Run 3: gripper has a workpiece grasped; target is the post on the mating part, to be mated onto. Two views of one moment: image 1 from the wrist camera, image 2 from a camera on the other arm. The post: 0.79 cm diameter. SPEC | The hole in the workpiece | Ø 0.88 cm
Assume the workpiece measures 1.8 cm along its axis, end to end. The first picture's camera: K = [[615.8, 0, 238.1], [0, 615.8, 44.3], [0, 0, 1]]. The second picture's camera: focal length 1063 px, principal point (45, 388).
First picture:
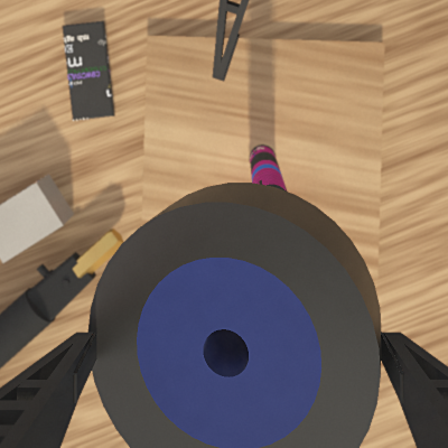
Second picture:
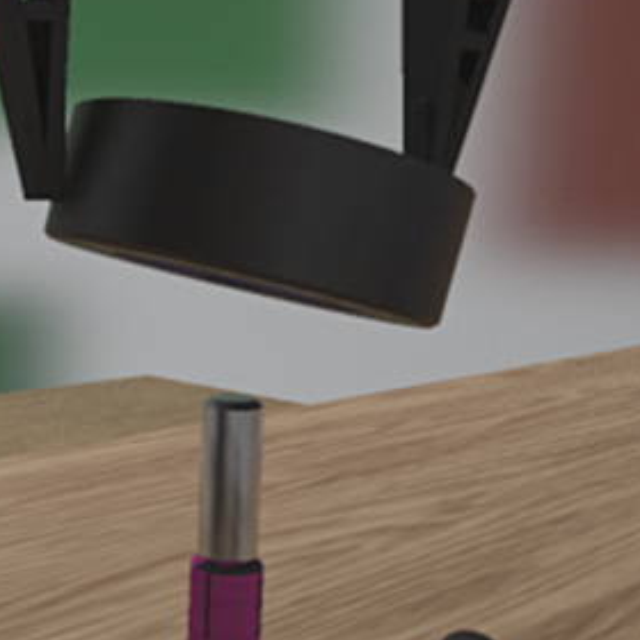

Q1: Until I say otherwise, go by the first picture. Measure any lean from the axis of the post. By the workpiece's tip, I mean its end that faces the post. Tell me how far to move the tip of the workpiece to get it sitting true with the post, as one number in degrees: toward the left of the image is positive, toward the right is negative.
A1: 14°
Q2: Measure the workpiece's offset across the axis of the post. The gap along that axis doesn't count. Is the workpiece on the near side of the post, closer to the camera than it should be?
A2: No
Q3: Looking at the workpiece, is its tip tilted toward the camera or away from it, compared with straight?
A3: away
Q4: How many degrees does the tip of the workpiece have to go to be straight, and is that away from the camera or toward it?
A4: 2°, toward the camera
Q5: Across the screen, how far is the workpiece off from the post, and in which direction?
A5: 8.7 mm to the left
